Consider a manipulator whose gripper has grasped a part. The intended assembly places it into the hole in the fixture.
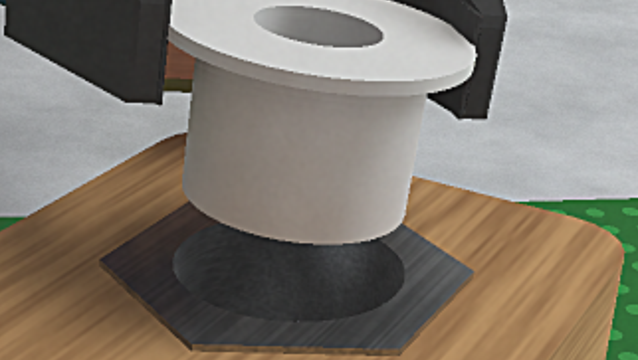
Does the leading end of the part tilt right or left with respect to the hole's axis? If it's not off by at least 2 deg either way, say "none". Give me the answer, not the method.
left

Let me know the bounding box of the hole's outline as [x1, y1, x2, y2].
[173, 216, 405, 321]

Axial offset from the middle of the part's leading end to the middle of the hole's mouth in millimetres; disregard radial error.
12 mm

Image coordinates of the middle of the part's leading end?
x=294, y=195

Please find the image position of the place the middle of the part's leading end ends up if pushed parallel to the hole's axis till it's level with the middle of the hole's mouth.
x=290, y=265

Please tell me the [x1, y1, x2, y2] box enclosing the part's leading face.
[182, 152, 404, 243]

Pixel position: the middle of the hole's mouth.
x=289, y=265

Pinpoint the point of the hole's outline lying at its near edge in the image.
x=286, y=321

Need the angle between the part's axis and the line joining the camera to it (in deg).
67 deg

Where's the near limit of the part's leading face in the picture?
x=291, y=241

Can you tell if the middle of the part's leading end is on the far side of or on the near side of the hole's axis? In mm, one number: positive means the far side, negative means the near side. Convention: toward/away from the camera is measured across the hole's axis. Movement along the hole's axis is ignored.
0

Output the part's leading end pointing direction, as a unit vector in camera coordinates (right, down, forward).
[-0.16, 0.88, 0.45]
